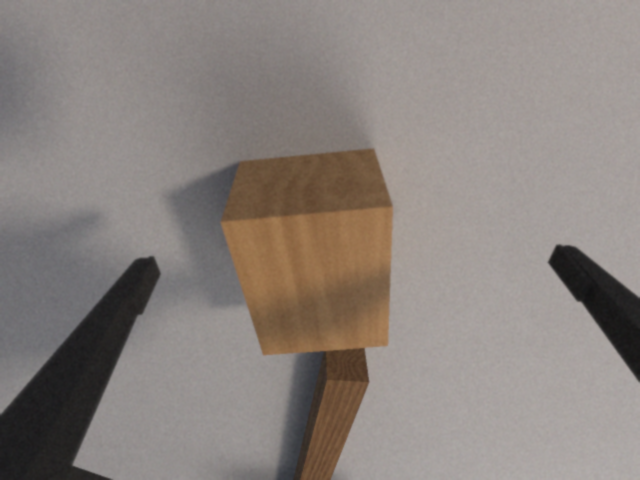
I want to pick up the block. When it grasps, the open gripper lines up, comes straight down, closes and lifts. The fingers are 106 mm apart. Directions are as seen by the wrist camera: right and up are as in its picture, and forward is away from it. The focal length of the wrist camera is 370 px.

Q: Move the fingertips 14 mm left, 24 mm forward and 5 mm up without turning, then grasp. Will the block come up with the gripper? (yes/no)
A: yes
